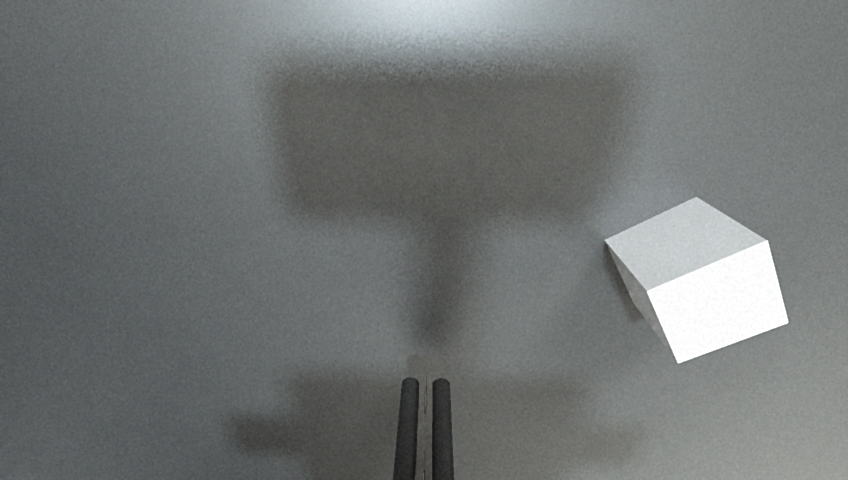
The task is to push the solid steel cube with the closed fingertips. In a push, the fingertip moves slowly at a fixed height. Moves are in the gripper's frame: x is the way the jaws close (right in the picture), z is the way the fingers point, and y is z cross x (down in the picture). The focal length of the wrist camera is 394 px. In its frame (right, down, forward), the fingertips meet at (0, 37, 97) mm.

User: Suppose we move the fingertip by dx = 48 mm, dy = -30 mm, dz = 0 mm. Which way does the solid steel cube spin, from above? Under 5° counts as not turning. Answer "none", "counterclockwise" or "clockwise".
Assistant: none

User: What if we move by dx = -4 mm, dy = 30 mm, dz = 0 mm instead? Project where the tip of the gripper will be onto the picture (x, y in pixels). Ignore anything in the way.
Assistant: (409, 464)

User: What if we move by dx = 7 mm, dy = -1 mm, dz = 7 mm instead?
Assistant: (454, 365)

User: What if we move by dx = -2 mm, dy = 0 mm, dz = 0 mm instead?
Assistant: (415, 389)
